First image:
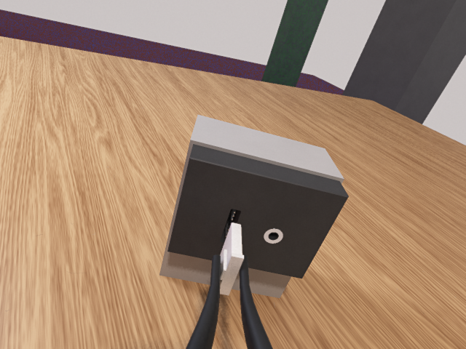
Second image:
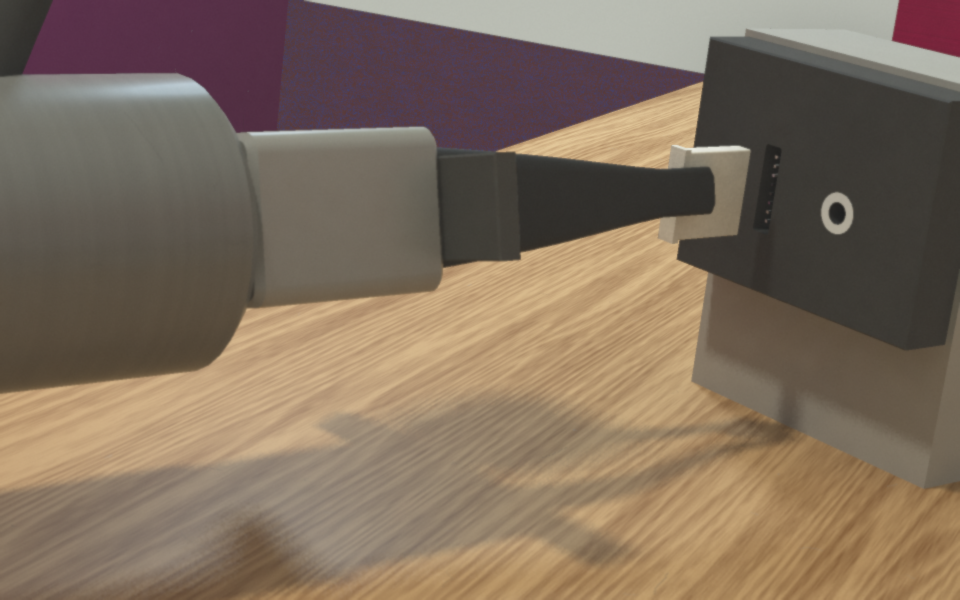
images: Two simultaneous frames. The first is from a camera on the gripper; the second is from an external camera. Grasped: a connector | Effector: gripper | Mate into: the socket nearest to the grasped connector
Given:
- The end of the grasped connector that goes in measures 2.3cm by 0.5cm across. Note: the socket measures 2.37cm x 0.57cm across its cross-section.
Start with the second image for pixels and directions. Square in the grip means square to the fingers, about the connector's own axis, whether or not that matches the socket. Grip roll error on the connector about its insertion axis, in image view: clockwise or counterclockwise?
clockwise

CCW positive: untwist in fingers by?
+16°
